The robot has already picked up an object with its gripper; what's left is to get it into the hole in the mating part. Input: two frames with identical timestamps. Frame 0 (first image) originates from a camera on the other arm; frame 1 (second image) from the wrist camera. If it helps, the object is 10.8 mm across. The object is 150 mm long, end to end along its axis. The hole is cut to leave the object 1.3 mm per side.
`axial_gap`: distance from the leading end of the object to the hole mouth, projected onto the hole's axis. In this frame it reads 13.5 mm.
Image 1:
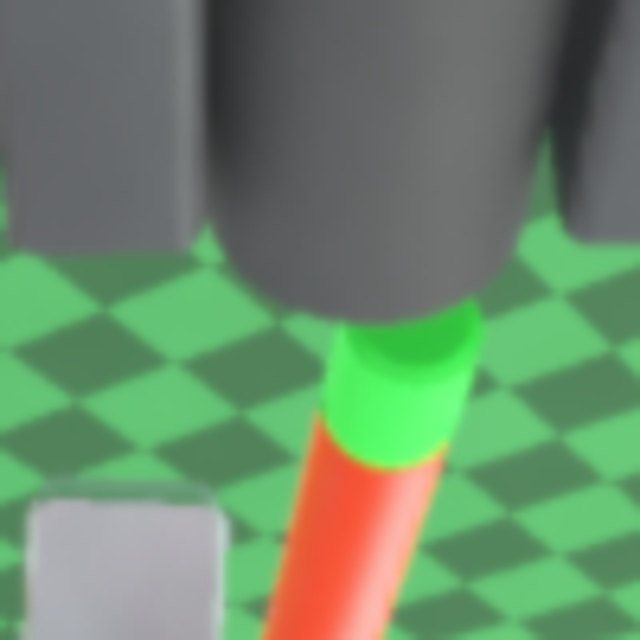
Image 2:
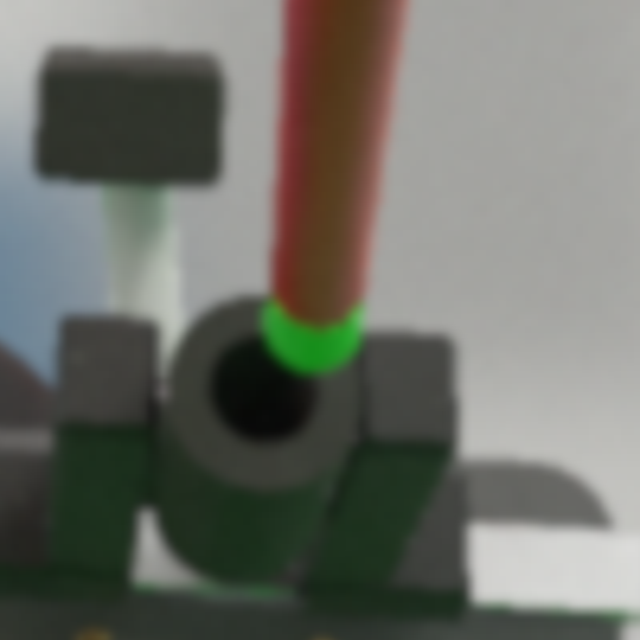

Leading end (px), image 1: (414, 317)
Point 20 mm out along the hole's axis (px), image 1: (349, 332)
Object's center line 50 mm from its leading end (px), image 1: (333, 593)
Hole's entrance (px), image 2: (263, 389)

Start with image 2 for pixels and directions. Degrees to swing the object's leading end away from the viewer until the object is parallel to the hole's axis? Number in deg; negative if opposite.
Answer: -2

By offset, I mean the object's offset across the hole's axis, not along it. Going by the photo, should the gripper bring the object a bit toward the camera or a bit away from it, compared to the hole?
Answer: A bit toward the camera, 3.8 mm.
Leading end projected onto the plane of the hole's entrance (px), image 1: (429, 217)
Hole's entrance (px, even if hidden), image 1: (364, 187)
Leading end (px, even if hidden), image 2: (313, 328)
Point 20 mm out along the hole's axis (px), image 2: (280, 329)

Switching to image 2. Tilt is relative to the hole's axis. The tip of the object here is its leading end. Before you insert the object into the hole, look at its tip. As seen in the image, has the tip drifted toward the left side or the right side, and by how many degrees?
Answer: The right side, 4 degrees

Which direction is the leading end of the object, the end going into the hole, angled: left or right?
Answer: right
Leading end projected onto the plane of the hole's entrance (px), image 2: (300, 368)
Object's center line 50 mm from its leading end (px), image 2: (330, 149)
